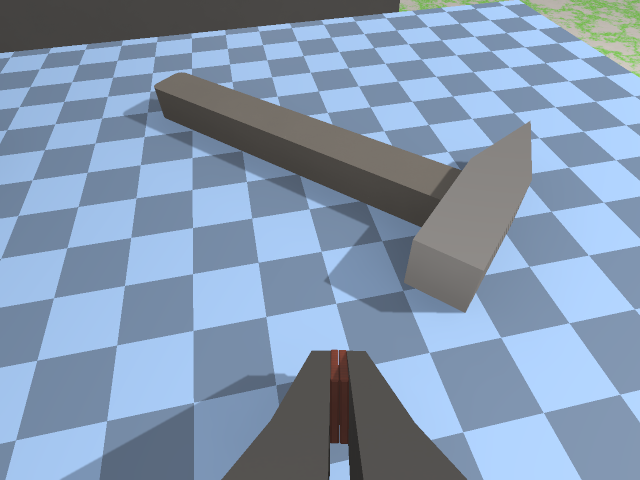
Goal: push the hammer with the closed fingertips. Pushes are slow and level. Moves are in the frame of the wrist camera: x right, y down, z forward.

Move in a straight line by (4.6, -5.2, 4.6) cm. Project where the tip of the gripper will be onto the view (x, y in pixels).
(440, 218)

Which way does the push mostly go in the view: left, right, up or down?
up

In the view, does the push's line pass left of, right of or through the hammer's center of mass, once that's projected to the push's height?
Through it

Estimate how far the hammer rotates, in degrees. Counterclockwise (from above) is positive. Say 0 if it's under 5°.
0

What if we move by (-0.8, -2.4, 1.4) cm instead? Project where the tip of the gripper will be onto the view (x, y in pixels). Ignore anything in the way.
(313, 293)

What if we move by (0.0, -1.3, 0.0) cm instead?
(338, 335)
